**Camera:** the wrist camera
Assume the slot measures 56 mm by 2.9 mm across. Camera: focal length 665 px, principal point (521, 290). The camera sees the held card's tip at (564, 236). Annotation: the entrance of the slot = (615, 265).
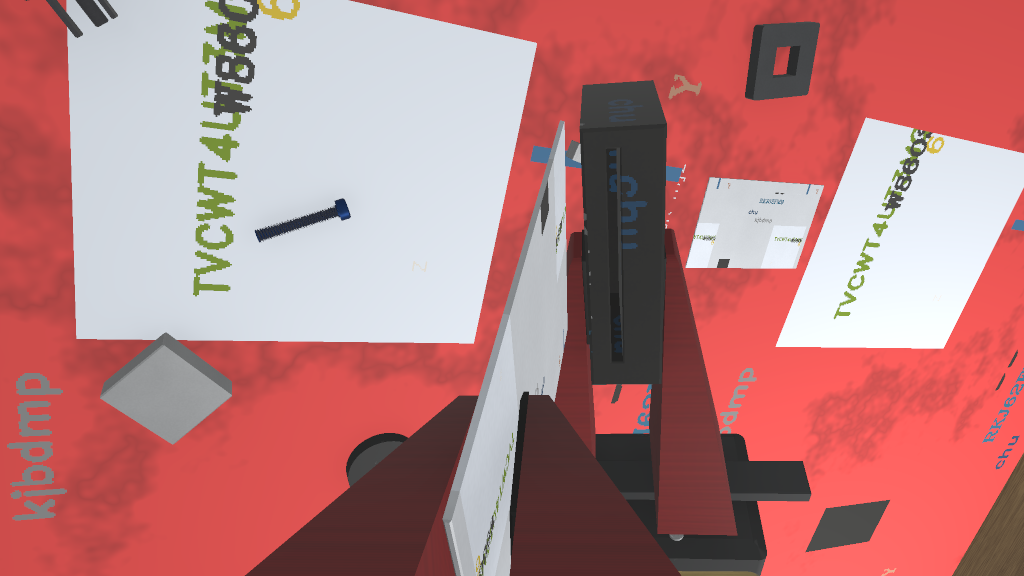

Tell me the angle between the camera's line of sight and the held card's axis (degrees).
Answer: 35°
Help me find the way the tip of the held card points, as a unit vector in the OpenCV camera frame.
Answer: [0.17, -0.63, 0.76]
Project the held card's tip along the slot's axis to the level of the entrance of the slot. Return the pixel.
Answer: (565, 222)
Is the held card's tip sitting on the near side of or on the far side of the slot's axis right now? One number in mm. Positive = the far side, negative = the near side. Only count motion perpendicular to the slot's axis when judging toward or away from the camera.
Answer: -11
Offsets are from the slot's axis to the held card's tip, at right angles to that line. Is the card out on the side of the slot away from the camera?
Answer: No
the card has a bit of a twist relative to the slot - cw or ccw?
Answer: cw
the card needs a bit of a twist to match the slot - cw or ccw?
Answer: ccw
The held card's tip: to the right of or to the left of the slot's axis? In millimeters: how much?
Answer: Left, 11 mm
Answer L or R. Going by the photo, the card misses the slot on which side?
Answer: L
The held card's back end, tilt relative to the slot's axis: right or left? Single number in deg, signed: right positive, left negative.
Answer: -5
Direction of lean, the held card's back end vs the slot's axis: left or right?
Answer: Left
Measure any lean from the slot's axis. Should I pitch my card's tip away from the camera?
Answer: Yes.
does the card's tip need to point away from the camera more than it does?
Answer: yes
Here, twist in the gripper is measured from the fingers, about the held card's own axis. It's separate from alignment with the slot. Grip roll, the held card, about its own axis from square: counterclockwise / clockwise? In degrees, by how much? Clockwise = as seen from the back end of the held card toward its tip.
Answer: Counterclockwise, 1°
